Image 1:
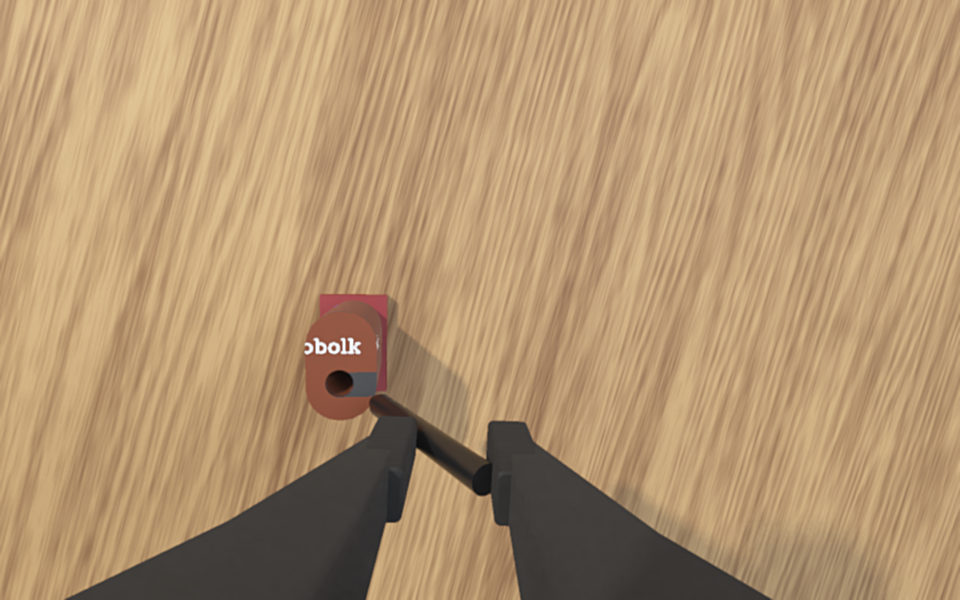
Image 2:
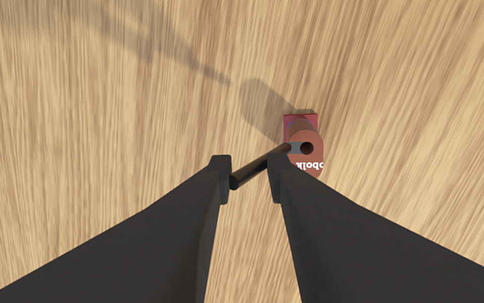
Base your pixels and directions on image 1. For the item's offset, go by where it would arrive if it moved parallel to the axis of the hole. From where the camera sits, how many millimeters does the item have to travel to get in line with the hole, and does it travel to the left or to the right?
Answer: 10.6 mm, to the left
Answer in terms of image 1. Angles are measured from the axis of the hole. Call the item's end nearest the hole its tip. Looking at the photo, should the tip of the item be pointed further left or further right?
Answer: It should be pointed further right.
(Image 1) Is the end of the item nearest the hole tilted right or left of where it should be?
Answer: left
